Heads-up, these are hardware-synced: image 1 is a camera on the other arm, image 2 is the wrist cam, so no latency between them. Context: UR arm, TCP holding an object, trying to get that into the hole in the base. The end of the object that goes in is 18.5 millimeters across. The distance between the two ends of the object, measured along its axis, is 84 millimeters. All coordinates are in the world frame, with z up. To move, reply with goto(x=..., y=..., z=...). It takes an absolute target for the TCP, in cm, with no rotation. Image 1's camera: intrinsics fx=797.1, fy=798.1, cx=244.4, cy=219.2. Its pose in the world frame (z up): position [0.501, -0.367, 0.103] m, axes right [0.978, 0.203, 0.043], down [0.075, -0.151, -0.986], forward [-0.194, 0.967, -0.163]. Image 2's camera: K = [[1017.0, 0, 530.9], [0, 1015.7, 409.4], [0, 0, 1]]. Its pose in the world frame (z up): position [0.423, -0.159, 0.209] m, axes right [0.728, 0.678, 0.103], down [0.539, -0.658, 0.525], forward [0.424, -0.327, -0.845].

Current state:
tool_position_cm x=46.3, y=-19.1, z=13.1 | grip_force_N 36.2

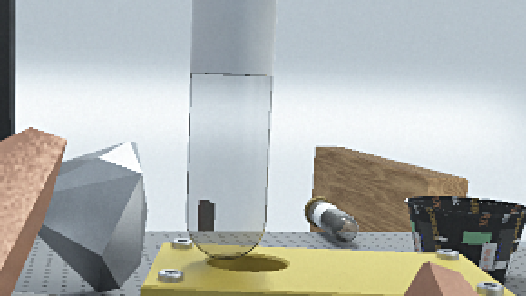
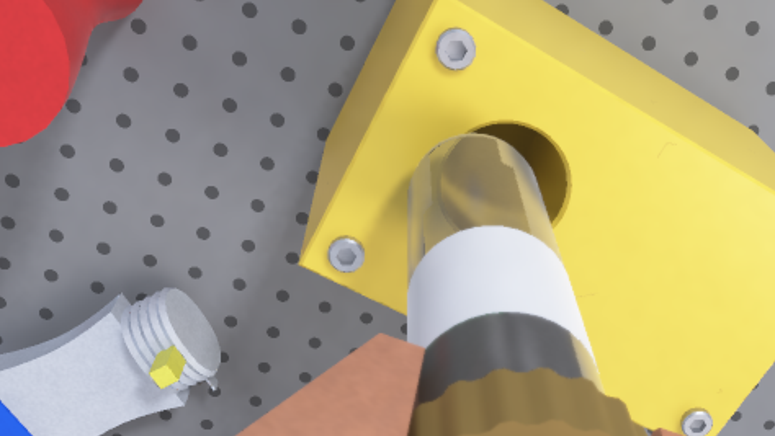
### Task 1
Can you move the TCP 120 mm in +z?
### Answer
goto(x=46.3, y=-19.1, z=25.1)
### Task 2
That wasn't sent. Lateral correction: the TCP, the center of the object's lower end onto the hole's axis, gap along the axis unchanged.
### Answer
goto(x=46.8, y=-18.9, z=13.1)
